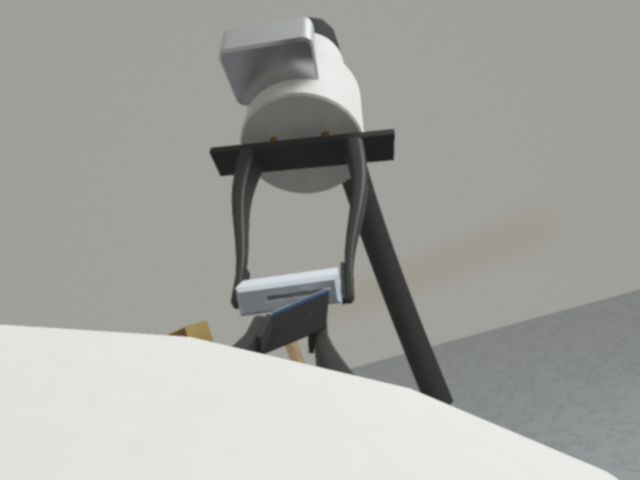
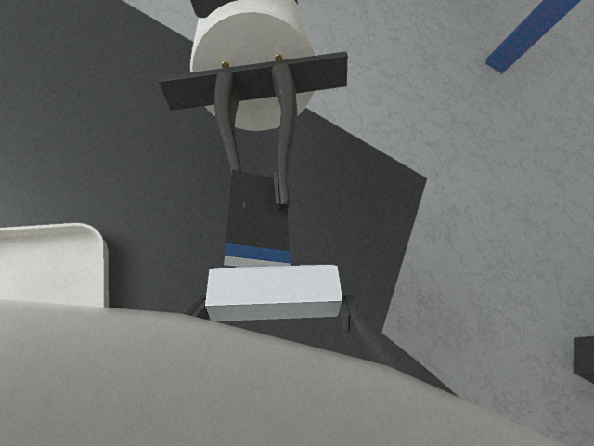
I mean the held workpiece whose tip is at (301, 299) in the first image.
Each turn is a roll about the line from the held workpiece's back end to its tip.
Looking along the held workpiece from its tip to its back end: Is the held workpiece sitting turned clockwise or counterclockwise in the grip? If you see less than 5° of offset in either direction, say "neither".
Clockwise
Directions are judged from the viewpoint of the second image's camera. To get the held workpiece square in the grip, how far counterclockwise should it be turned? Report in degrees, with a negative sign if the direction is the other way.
22.8
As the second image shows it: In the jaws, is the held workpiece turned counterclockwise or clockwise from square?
Clockwise
